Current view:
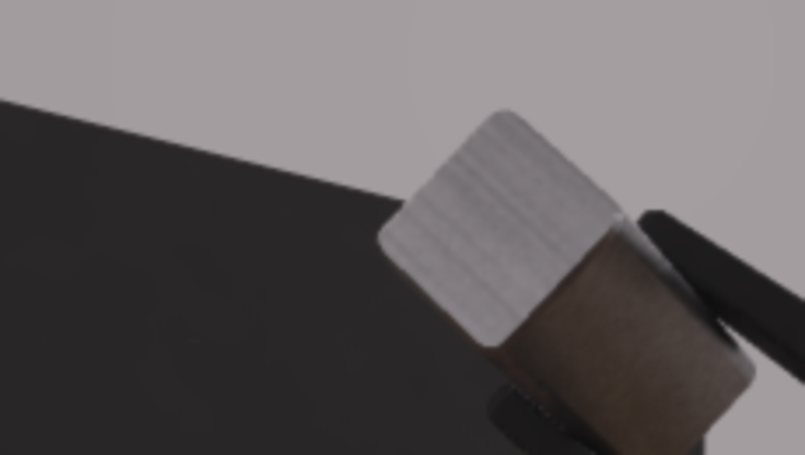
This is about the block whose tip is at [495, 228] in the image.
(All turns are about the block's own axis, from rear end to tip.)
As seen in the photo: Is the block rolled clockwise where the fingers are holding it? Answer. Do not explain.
Yes

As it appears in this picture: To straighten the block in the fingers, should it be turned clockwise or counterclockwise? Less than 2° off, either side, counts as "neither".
Counterclockwise

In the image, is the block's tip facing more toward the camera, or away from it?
Toward
